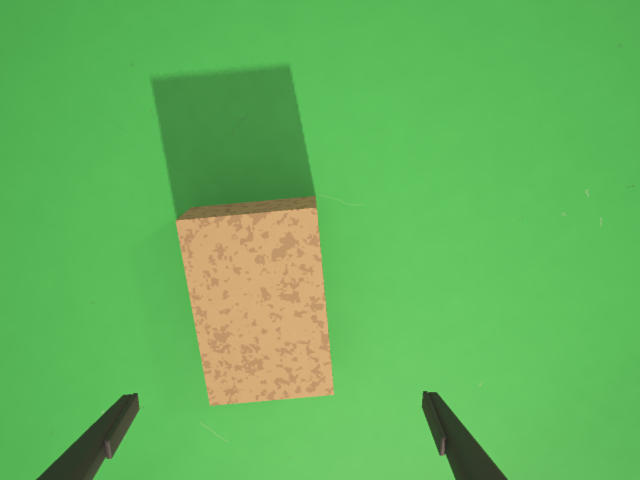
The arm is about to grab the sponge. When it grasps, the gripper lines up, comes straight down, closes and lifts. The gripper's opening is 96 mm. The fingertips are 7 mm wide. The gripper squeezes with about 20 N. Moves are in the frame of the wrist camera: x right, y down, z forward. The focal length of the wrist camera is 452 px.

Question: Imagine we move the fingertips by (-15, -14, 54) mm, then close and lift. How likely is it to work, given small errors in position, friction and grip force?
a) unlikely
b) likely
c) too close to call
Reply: a
